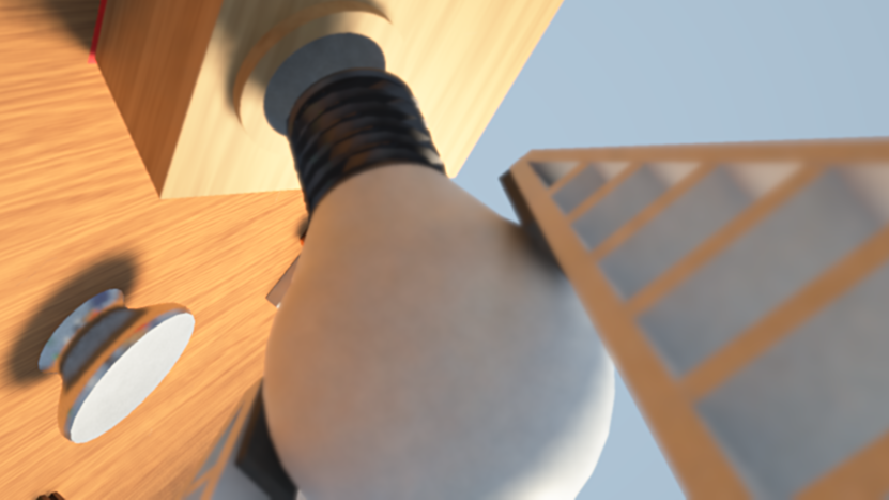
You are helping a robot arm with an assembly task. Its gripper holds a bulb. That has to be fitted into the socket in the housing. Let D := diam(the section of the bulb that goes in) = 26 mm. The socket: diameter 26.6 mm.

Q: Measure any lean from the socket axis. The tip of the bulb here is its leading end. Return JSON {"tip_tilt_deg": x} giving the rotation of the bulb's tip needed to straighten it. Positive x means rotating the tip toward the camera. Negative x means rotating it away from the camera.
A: {"tip_tilt_deg": 9.2}

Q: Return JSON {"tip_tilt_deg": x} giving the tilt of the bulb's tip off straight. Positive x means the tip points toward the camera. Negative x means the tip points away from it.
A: {"tip_tilt_deg": -9.2}

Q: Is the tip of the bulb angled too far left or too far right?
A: Too far right

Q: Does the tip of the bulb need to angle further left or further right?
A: Further left

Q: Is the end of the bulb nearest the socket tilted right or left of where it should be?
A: right

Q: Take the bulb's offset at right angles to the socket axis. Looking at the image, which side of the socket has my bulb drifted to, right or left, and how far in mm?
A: Right, 1 mm

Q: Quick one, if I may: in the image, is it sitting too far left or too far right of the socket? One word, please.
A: right

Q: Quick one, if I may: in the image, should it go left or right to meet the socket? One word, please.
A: left
